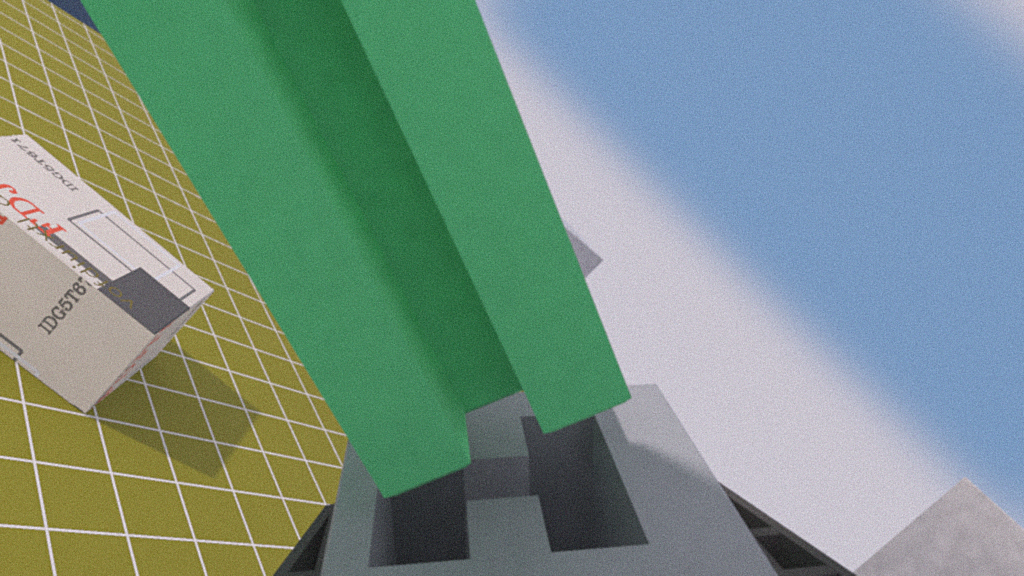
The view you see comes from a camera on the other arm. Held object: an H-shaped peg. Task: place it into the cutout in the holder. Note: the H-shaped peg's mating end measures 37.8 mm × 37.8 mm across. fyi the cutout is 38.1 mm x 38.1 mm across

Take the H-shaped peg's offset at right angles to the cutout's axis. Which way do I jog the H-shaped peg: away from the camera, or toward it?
toward

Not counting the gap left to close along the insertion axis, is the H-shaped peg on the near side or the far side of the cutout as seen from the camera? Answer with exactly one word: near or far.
far

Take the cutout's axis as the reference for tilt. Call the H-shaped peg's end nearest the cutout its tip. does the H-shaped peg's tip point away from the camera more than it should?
yes

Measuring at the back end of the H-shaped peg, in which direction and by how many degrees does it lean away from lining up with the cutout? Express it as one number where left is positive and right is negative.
+20.7°

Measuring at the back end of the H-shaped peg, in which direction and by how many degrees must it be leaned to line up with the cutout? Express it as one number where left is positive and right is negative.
-20.7°
